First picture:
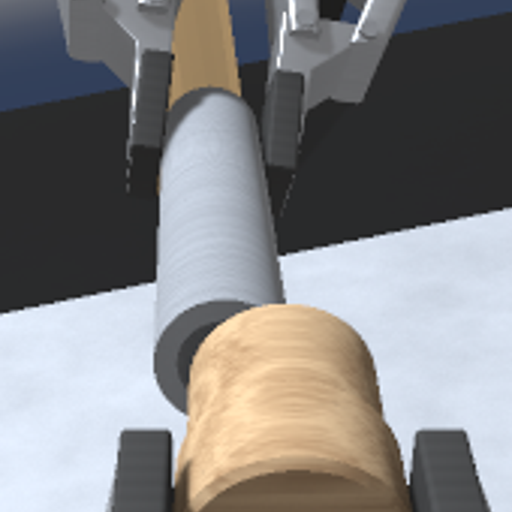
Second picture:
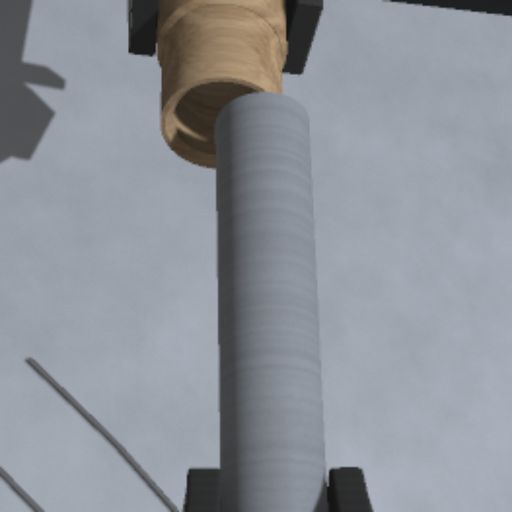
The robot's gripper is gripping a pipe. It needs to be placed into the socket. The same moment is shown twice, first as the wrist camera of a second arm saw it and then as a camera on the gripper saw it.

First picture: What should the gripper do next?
Tilt the pipe's back end 5 degrees toward the viewer, pivoting on its leading end. Shift the pipe 9 mm to the right and 4 mm away from the viewer. Then slide it straight in.
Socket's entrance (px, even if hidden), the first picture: x=282, y=384
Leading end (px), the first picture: x=224, y=363
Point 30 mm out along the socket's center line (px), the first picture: x=276, y=290
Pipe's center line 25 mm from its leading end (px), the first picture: x=220, y=296
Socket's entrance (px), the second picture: x=221, y=126
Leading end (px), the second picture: x=262, y=125
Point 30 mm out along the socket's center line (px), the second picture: x=221, y=229
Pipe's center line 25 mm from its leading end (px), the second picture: x=265, y=217
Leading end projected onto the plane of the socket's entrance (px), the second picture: x=262, y=121
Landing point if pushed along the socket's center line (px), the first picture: x=224, y=368
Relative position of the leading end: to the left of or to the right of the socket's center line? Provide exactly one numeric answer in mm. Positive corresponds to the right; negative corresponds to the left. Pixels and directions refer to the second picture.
10
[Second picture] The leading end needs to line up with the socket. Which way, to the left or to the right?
Left
